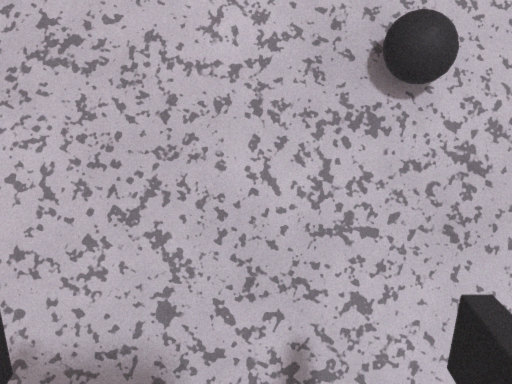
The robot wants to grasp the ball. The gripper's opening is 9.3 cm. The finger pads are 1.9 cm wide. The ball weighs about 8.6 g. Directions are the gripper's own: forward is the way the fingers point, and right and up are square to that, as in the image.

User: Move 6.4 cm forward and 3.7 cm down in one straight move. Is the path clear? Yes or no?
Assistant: Yes
